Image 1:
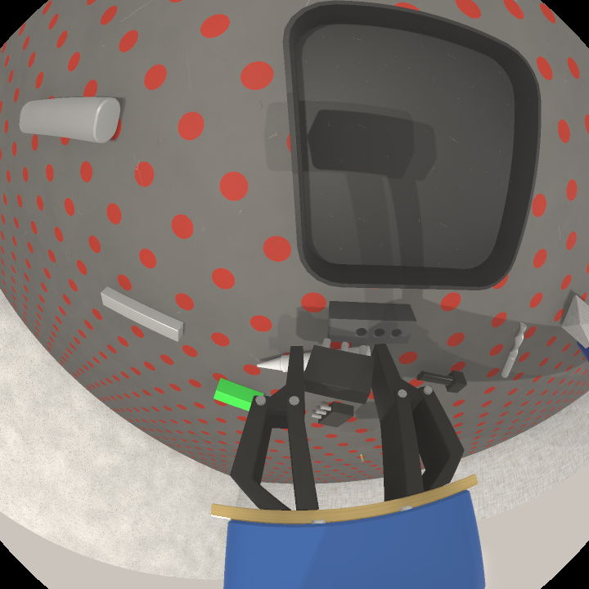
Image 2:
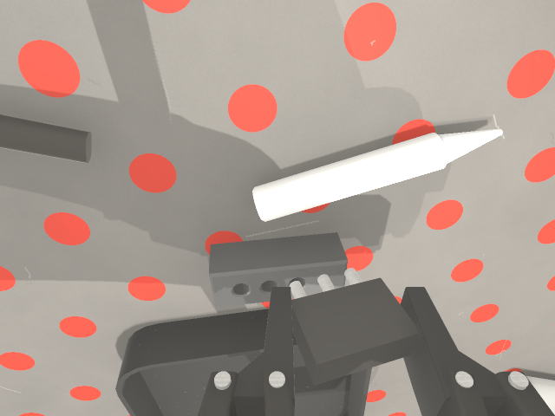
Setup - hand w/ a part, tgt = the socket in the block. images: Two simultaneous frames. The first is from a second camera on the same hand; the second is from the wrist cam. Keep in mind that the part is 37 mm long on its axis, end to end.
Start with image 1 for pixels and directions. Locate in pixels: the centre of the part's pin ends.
(345, 344)
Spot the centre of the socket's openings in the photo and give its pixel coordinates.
(379, 333)
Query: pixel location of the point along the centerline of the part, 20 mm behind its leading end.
(340, 368)
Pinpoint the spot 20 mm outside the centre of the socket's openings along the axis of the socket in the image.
(383, 357)
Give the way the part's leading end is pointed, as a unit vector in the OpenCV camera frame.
[0.30, -0.56, 0.77]
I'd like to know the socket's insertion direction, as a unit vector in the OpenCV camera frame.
[0.11, -0.58, 0.81]
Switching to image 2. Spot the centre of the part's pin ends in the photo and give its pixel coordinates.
(322, 278)
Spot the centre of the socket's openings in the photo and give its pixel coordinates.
(269, 287)
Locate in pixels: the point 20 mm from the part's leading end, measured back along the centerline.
(344, 317)
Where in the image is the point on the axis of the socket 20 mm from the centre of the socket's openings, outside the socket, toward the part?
(274, 327)
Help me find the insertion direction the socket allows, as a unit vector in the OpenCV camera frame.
[-0.11, -0.58, 0.81]
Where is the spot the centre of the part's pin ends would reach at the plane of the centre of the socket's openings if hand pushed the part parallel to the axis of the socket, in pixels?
(320, 270)
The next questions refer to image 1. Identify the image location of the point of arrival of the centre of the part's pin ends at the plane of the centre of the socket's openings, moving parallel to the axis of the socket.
(345, 339)
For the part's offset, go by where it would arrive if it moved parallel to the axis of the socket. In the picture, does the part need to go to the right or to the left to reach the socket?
It needs to go to the right.
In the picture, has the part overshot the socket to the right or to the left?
It has overshot to the left.
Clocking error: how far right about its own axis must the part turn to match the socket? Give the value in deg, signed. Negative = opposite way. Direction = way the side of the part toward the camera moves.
-1.6
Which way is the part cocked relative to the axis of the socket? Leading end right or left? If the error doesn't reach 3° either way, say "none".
right
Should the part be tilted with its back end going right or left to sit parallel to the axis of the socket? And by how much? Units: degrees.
right, 10.5°
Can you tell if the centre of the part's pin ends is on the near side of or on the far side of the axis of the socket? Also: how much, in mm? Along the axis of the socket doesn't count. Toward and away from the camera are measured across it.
far side, 1.1 mm
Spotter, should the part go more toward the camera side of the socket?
Yes
